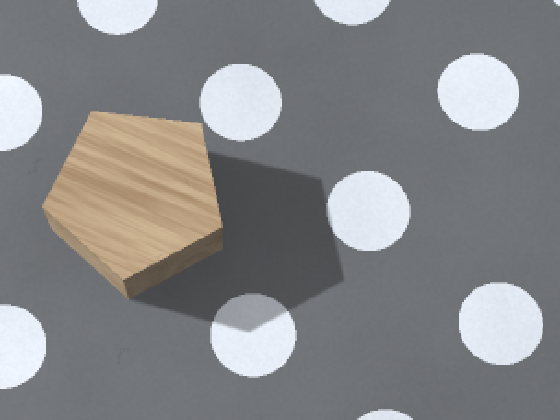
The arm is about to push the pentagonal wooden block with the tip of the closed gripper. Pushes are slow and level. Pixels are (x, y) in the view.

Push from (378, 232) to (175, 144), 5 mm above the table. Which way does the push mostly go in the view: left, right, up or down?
left

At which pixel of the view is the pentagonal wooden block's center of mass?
(138, 200)

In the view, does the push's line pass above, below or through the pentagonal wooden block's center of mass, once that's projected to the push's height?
Above it

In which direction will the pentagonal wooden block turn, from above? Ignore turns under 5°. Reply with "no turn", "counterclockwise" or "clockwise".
counterclockwise
